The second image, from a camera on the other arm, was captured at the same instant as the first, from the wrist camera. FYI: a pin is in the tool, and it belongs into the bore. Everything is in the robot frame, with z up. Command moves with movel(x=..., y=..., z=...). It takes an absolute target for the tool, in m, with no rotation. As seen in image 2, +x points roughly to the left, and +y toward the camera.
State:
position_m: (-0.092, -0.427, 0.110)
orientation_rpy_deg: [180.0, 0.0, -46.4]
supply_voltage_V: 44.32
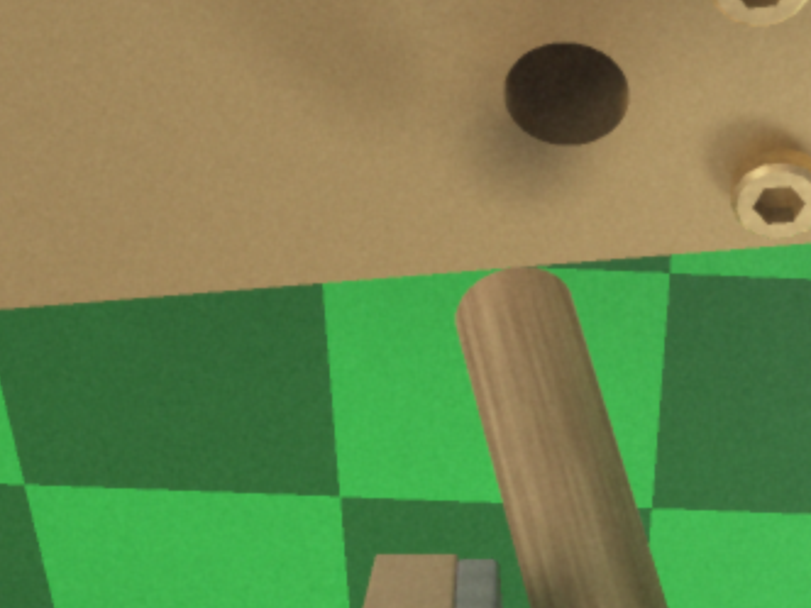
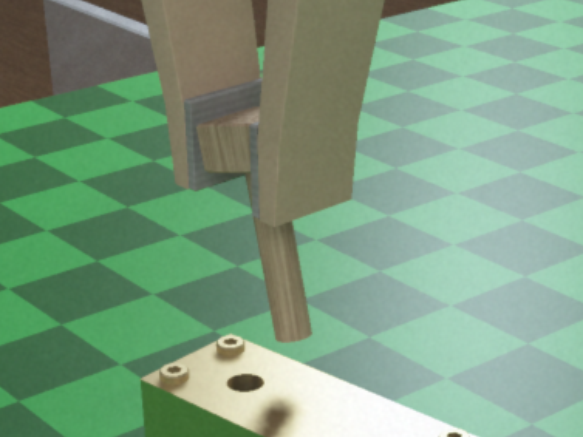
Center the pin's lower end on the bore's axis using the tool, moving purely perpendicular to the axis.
movel(x=-0.081, y=-0.422, z=0.110)
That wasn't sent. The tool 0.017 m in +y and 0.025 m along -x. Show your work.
Now at (-0.092, -0.427, 0.110)
Move by (-0.025, 0.017, 0.000)
x: -0.092 - 0.025 = -0.117
y: -0.427 + 0.017 = -0.410
z: 0.110 + 0.000 = 0.110
So: movel(x=-0.117, y=-0.410, z=0.110)
